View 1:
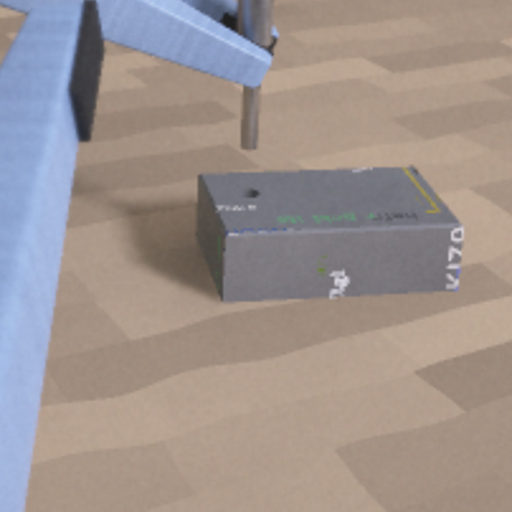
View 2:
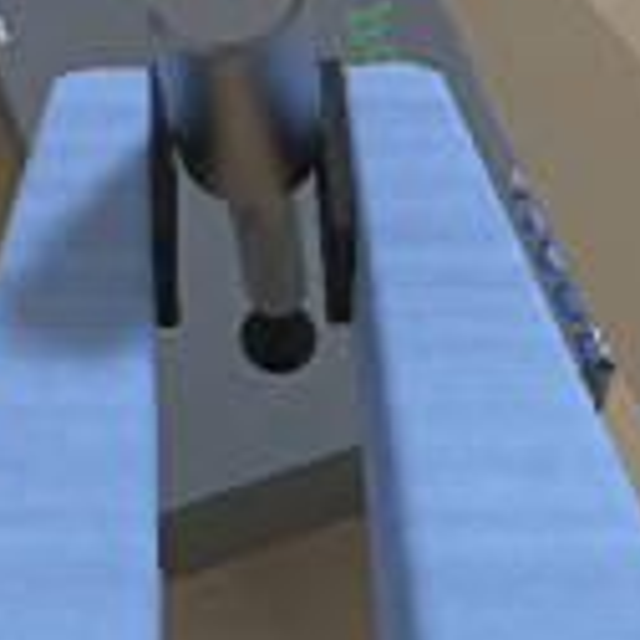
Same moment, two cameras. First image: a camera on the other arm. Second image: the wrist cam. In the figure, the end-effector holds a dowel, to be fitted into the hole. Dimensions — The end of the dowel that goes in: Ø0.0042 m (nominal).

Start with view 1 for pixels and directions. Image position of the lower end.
(248, 147)
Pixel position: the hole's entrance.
(248, 193)
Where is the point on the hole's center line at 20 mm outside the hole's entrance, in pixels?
(252, 115)
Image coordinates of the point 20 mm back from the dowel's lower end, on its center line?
(252, 66)
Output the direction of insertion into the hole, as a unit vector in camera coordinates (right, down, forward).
[-0.04, 0.96, 0.27]
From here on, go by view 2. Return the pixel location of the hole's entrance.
(278, 337)
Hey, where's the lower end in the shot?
(276, 286)
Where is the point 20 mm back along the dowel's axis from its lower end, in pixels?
(257, 174)
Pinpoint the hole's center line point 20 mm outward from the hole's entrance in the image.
(275, 235)
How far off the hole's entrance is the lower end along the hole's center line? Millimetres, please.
11.8 mm
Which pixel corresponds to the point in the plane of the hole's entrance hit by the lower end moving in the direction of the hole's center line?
(278, 343)
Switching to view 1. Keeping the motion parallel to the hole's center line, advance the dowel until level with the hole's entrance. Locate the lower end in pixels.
(246, 193)
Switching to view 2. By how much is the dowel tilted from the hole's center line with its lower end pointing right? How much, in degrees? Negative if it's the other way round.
3
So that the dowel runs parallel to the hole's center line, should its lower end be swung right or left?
Left
